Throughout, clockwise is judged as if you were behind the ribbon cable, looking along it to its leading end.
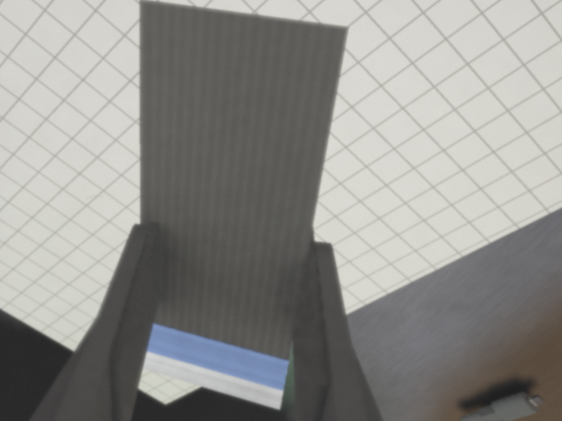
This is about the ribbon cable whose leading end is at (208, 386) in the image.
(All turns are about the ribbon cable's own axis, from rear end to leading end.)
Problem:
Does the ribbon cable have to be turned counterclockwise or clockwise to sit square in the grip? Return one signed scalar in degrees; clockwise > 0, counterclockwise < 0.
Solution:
-13
